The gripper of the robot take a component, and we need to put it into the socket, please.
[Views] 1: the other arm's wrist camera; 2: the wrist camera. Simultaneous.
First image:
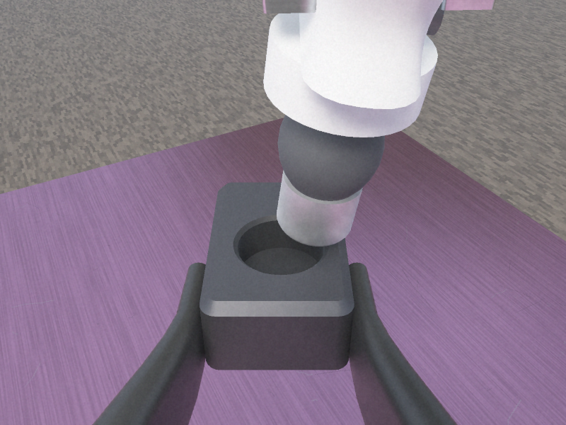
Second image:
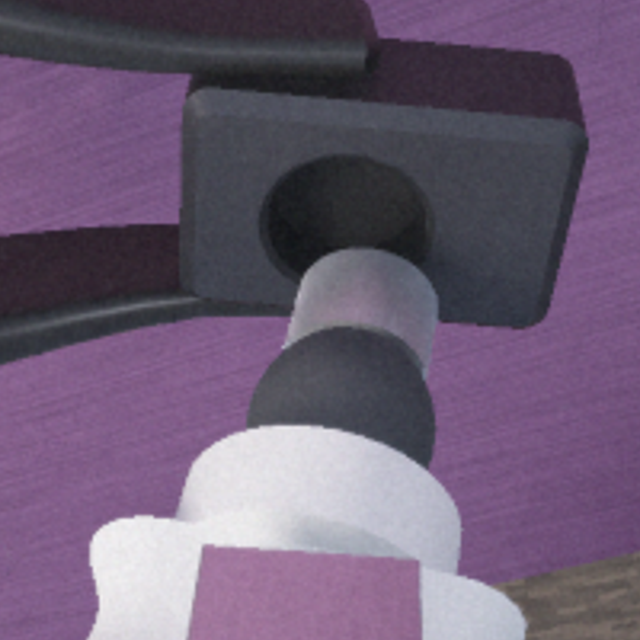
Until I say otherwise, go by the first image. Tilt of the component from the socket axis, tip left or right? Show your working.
Tip at (313, 220)
30 mm back along its center line: (341, 94)
If it were straight, that would be at (319, 83)
The difference has a component of 21.8 px right
At about 5.74 px/mm, that's 21.8 / 5.74 = 3.8 mm
Its tail end leans asin(3.8 / 30) = 7° that way, so its tip points left
Answer: left
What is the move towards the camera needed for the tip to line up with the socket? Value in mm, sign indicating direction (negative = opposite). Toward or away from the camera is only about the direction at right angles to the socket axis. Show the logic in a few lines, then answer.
The first image: tip at (313, 220), socket at (281, 242)
The second image: tip at (369, 297), socket at (346, 228)
Let g be the gap along the axis, d the offset away from the first image's camera, and s the offset to the right in the first image
s ≈ 6.7 mm
In the first image it looks 4.6 mm out along the axis: 0.78 g + 0.63 d - 0.02 s = 4.6
In the second image it looks 3.0 mm across the axis (right is positive): 1.0 d - 0.08 s = 3.0
Solving: g = 3.2 mm, d = 3.5 mm
Answer: 3.5
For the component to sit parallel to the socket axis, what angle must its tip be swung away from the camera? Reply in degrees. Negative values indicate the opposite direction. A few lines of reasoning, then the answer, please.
If it were straight, the component would be seen about 54° from end-on
It's seen about 47° from end-on
Its tail end leans 54 - 47 = 7° towards the camera, so its tip points away from the camera
Answer: -7
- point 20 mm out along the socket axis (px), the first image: (280, 158)
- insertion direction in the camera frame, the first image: [0.00, 0.81, 0.58]
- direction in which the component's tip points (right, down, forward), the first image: [-0.12, 0.73, 0.67]
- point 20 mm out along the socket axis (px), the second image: (340, 344)
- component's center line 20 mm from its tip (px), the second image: (340, 431)
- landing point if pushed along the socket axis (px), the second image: (369, 279)
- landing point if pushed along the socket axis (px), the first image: (313, 232)
